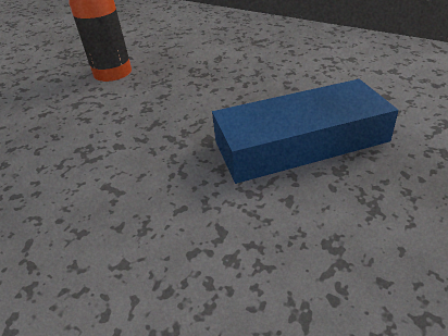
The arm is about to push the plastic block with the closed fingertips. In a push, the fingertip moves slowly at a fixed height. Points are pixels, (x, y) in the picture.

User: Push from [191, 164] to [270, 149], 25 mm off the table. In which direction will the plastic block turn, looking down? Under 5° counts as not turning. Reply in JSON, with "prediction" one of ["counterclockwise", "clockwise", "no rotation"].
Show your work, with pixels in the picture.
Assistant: In the picture, it goes mostly right.
The center of mass is at [302, 126]. Projected to the push's height, it's at [303, 117].
The push's line passes below the center of mass.
Pushing right, below the center of mass, turns it counterclockwise.
Answer: {"prediction": "counterclockwise"}
